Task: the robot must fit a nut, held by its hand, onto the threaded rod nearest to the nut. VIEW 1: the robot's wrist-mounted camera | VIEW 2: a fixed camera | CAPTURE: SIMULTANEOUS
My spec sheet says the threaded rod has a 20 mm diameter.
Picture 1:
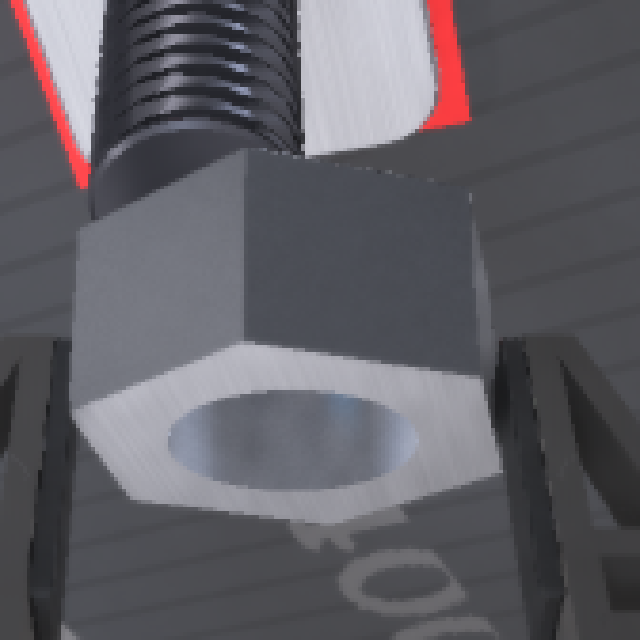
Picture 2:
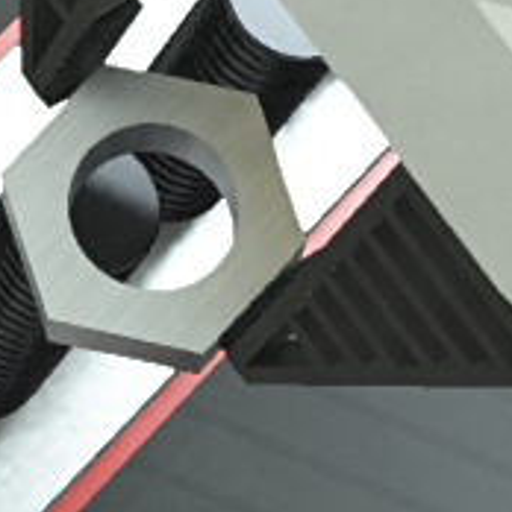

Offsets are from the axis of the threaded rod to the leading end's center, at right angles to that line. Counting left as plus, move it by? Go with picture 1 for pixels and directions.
8 mm
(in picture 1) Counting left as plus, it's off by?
-8 mm
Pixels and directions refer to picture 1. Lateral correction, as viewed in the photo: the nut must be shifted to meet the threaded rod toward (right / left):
Left
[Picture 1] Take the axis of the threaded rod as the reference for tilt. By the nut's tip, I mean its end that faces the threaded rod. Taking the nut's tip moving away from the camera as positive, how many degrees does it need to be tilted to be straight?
17.6°
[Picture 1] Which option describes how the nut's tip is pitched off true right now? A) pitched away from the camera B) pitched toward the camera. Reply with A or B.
B
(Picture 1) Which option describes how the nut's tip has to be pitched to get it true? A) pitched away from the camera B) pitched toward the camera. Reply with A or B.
A
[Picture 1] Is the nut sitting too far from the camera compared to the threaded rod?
No
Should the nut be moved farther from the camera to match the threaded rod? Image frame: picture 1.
Yes
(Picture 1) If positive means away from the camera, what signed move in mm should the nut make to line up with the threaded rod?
+1 mm
